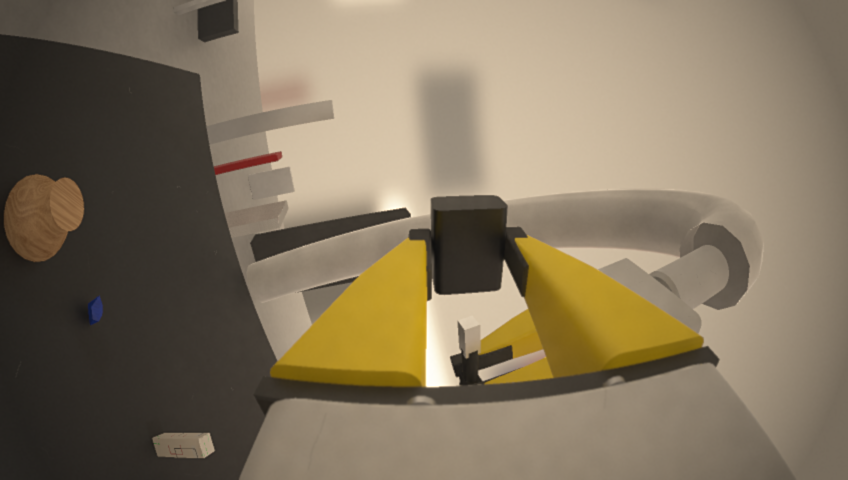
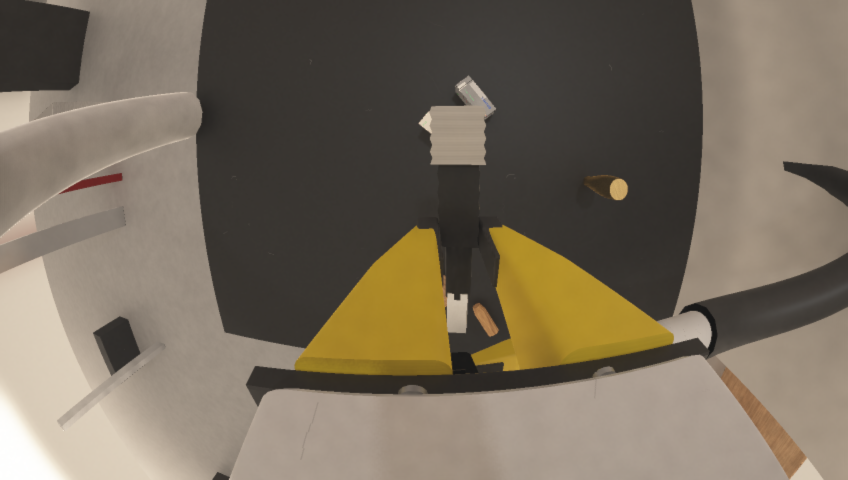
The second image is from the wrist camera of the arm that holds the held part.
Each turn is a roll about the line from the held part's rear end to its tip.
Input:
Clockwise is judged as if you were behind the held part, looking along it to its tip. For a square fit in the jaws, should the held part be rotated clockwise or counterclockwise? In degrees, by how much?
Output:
counterclockwise, 10°

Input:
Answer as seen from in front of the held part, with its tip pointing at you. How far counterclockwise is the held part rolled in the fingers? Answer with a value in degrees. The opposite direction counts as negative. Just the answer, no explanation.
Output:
10
